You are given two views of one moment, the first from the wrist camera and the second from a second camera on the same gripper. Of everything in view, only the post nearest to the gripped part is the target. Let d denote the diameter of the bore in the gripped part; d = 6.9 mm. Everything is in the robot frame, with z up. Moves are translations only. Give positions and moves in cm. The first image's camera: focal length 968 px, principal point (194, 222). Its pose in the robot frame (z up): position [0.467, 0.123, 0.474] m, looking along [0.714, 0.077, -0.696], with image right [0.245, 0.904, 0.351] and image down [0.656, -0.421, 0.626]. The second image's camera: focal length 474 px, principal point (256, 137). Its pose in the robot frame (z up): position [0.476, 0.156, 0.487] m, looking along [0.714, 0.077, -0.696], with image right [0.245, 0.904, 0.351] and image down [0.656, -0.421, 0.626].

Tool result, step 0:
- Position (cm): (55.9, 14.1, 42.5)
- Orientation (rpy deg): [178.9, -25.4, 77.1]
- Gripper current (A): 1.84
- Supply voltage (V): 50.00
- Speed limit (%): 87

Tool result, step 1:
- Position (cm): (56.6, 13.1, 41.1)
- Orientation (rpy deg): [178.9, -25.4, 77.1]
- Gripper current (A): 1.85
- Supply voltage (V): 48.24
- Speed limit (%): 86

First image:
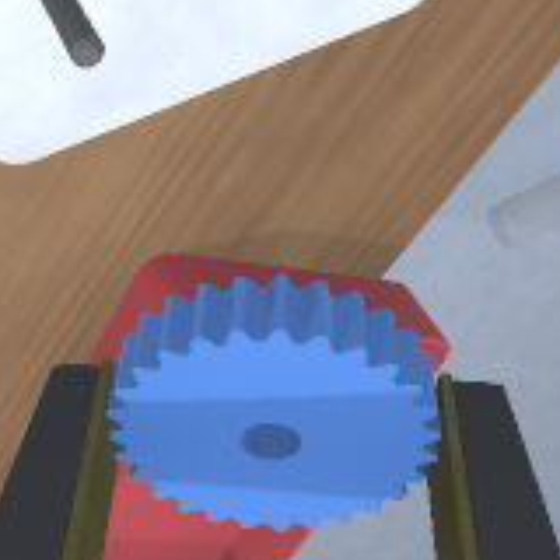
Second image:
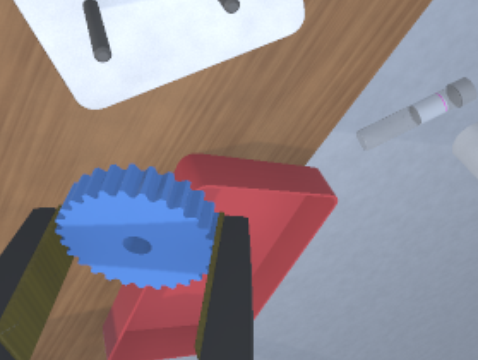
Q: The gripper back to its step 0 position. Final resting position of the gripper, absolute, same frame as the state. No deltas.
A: (55.9, 14.1, 42.5)
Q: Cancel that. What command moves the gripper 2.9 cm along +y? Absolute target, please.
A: (56.6, 16.0, 41.1)
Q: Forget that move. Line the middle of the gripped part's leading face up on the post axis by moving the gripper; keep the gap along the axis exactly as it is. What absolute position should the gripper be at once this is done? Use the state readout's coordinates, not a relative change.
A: (56.6, 13.1, 41.1)
